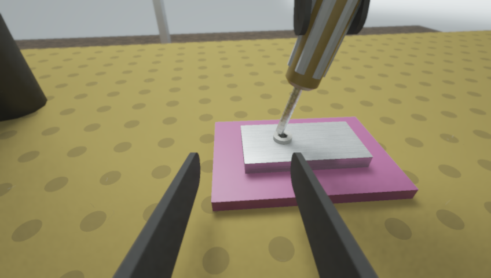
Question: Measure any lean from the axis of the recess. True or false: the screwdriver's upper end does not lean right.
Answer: false
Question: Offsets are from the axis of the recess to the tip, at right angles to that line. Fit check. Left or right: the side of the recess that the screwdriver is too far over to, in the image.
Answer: Left
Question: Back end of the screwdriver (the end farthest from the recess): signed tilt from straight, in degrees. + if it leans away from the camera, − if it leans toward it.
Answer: 5°
